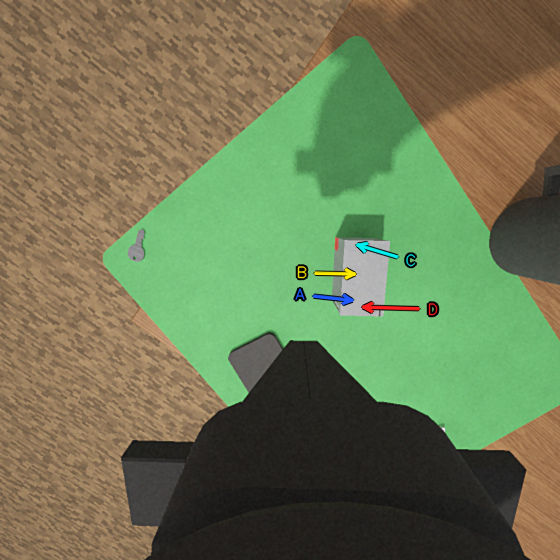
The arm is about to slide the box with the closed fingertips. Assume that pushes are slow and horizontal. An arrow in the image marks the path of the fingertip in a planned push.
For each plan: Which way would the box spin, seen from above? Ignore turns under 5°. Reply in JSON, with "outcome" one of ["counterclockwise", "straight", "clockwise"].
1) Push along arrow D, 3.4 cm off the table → {"outcome": "clockwise"}
